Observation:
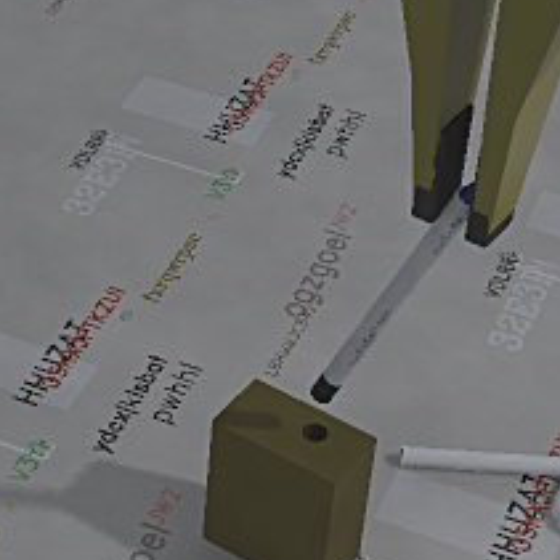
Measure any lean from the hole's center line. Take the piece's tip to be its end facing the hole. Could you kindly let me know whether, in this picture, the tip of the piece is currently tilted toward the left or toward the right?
The tip is tilted toward the left.

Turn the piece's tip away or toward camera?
toward

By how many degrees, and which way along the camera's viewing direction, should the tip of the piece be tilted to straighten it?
8.7° toward the camera

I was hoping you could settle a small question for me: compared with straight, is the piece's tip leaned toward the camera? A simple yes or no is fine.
No
